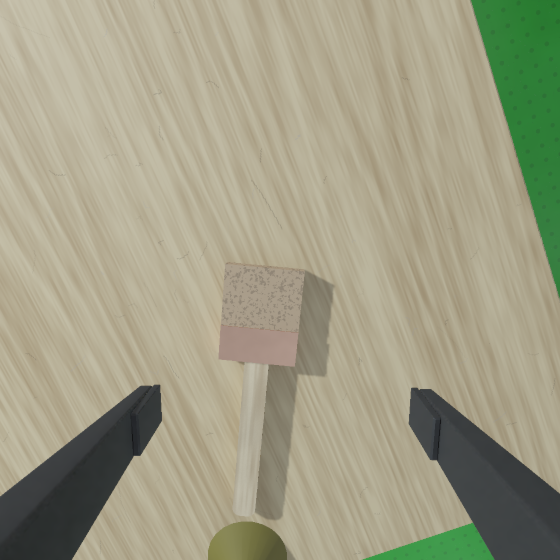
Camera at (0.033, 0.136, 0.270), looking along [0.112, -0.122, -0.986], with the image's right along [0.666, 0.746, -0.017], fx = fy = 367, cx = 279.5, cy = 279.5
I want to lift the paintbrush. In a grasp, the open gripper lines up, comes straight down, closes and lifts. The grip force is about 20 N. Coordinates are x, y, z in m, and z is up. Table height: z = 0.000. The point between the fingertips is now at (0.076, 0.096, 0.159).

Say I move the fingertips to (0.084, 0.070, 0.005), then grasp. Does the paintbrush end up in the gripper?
Yes

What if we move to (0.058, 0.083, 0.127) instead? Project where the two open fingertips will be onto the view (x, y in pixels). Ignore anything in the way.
(133, 353) and (329, 355)

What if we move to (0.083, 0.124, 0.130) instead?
(247, 333) and (451, 335)

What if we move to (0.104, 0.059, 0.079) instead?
(196, 407) and (339, 409)

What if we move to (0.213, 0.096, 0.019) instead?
(353, 437) and (462, 439)
